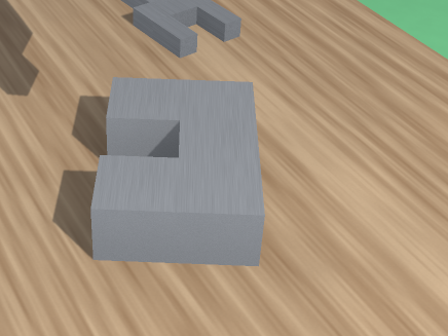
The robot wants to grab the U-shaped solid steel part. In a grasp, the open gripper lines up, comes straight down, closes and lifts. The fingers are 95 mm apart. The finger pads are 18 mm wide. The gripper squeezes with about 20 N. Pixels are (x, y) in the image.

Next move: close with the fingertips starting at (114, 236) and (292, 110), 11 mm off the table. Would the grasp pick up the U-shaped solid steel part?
No
